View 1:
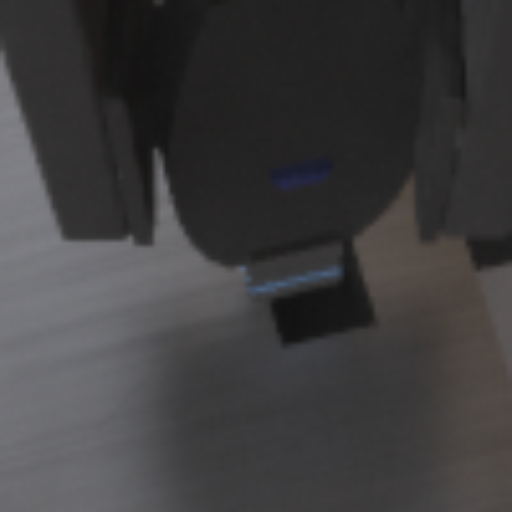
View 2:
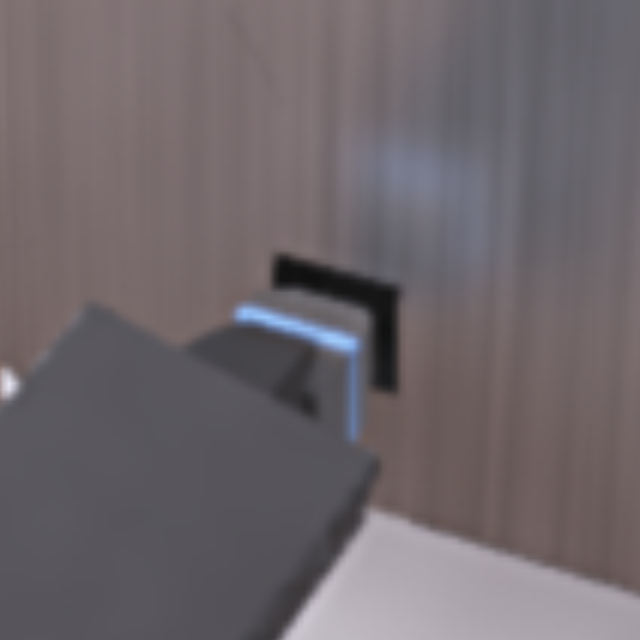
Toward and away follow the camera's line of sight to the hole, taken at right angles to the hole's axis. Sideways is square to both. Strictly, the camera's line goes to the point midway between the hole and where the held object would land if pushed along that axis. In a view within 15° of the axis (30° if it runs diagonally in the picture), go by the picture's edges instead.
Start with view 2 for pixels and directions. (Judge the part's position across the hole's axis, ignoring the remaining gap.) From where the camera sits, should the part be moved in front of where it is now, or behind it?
behind

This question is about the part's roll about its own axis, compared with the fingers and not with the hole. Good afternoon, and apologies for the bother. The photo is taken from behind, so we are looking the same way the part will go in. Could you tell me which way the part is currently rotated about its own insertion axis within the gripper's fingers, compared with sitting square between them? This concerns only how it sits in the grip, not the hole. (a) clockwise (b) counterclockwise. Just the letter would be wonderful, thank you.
b

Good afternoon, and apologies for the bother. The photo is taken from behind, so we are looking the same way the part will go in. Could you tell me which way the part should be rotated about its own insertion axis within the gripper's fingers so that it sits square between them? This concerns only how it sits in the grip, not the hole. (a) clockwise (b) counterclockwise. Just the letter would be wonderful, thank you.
a
